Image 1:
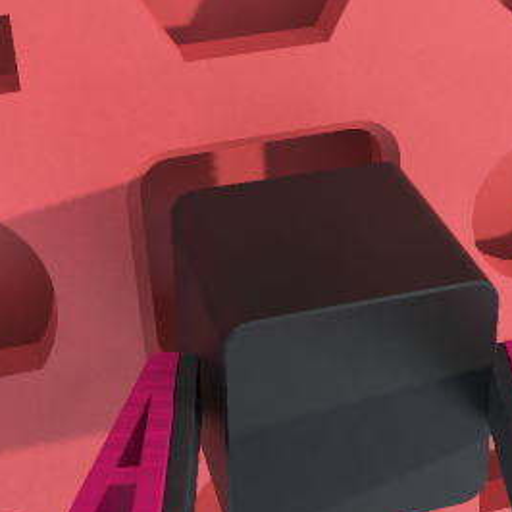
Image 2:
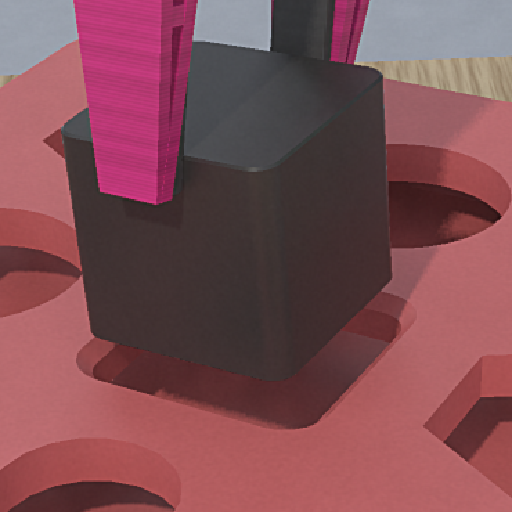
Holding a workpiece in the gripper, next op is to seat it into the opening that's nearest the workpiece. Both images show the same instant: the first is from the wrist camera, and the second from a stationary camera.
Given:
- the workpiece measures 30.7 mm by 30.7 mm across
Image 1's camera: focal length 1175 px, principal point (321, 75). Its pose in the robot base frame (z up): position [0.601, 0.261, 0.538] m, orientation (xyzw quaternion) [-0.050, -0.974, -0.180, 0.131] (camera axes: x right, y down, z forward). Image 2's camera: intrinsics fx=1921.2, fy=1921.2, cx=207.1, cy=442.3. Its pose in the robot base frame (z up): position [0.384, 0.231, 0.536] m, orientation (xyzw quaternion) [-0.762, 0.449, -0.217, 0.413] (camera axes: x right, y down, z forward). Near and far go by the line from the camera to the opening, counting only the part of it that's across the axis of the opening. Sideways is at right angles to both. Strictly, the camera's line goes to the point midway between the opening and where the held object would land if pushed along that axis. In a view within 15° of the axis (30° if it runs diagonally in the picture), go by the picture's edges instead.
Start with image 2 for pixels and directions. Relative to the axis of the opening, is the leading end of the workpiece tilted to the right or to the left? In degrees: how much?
right, 3 deg
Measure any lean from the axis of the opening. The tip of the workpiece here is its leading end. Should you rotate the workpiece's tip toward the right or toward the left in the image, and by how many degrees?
Toward the left, 3°
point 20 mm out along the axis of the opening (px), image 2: (244, 201)
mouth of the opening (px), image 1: (273, 259)
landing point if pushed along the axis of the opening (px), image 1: (281, 258)
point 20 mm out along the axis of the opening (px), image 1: (312, 340)
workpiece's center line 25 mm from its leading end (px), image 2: (226, 130)
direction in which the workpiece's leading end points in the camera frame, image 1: [-0.30, -0.38, 0.88]
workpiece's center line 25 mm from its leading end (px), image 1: (352, 397)
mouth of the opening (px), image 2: (248, 335)
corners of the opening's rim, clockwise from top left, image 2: (78, 364), (204, 255), (412, 307), (299, 427)
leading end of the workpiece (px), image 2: (242, 304)
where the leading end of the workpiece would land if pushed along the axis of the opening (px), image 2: (243, 339)
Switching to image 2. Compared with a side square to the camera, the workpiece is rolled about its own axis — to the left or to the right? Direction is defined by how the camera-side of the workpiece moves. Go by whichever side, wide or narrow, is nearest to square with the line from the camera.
left
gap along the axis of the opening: 5 mm
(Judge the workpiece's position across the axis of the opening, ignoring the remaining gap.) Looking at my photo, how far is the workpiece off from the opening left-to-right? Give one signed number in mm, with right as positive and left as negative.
-1 mm
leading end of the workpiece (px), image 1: (291, 278)
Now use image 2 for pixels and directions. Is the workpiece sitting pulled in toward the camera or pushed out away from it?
Pulled in toward the camera, 1 mm.
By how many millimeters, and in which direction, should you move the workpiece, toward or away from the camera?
1 mm away from the camera
